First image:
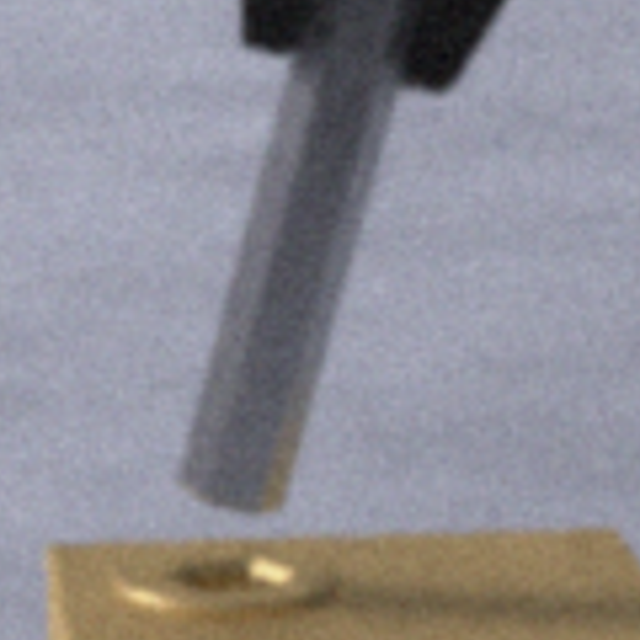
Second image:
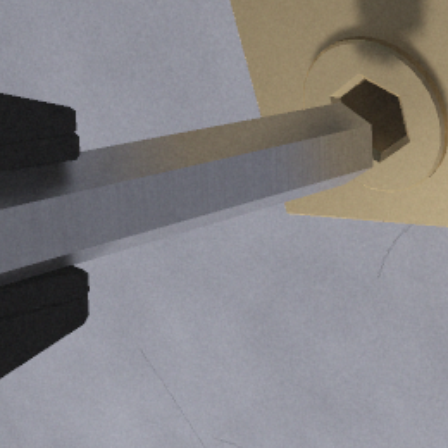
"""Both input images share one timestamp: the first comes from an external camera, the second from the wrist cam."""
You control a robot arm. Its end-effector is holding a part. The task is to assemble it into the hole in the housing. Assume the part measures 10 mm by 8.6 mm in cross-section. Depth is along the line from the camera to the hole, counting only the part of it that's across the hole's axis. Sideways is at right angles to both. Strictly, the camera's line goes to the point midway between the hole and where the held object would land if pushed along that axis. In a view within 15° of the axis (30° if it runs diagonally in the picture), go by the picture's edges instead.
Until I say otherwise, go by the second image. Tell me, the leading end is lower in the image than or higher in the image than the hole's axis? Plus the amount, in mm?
Lower, 1 mm
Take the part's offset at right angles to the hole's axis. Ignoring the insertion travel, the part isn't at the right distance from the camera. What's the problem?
It's too close to the camera.
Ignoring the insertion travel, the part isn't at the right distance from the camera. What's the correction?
Move it farther from the camera.
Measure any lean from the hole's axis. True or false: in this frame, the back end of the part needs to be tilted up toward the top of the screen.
False
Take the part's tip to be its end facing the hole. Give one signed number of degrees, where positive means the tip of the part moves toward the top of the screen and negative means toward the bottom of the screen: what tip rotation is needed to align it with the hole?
14
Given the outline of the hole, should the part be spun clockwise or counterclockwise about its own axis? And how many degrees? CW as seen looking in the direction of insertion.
Counterclockwise, 2°
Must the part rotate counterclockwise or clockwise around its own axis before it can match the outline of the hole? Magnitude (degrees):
Counterclockwise, 2°
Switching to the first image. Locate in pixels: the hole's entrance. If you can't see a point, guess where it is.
(227, 575)
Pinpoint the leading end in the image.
(228, 500)
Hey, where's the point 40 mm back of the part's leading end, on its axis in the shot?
(345, 75)
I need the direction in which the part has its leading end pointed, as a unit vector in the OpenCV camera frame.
[-0.23, 0.95, 0.21]
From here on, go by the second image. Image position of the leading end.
(345, 142)
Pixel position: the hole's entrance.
(369, 118)
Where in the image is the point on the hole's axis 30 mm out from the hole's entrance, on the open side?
(219, 231)
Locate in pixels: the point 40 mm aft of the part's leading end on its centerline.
(76, 208)
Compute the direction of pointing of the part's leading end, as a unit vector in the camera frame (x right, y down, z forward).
[0.62, -0.11, 0.77]
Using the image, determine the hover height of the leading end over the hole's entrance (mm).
7 mm
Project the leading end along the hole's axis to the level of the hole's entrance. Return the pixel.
(377, 118)
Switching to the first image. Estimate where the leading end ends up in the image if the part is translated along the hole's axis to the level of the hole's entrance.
(228, 578)
